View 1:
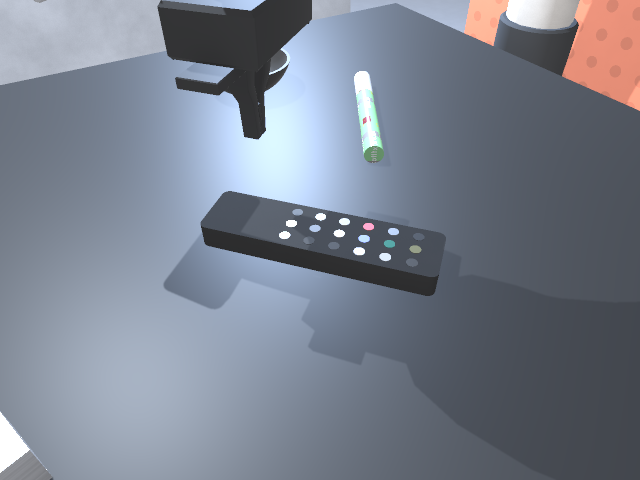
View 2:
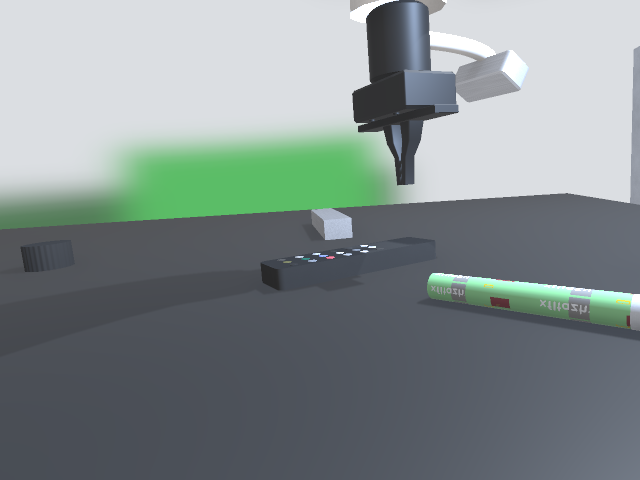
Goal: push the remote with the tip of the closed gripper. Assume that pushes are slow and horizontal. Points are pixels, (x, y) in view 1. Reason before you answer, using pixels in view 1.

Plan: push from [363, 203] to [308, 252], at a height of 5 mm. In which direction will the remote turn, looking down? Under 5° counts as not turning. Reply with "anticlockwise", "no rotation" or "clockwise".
Center of mass: [321, 239]
Looking along the push, its line passes 1 mm right of the center of mass.
That leaves almost no lever to turn it.
Answer: no rotation
